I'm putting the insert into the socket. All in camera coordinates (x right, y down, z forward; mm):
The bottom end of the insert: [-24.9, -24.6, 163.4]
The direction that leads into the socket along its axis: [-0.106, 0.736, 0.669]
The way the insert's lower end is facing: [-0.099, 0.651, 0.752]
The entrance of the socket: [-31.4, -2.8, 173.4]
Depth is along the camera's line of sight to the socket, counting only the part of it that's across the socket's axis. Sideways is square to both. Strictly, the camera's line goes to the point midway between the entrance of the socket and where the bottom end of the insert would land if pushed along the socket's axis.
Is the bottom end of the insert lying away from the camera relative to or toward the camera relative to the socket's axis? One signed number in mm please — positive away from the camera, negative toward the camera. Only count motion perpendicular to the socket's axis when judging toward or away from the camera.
7
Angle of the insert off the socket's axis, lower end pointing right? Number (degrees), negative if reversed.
1
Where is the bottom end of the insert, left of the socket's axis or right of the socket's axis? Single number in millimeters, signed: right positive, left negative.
5
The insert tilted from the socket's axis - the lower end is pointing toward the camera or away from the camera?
Away
